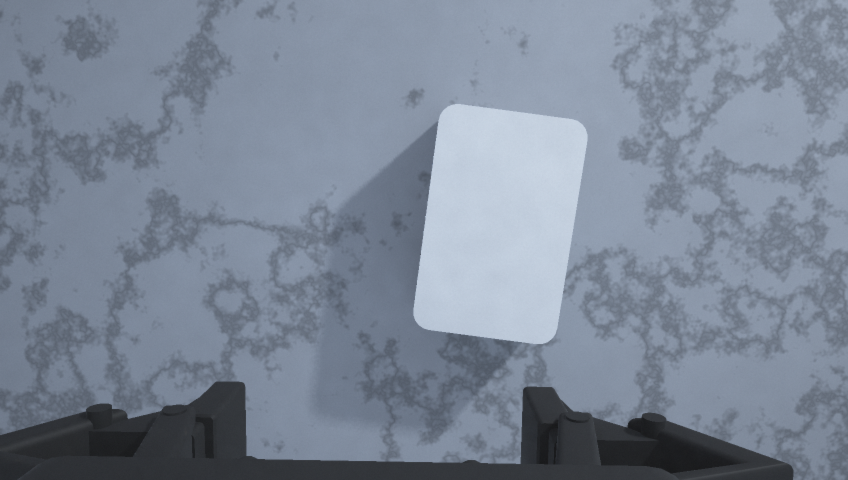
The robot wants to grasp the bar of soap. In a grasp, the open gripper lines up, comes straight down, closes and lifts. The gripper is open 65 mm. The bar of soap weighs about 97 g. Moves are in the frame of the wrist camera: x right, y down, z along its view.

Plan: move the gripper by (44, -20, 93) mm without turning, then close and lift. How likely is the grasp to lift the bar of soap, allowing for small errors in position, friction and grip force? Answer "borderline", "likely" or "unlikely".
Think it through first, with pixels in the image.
Open fingertips: (430, 302) and (594, 304)
Their height above the table: 18 mm
Way in: a finger hits the bar of soap at (428, 278).
Answer: unlikely
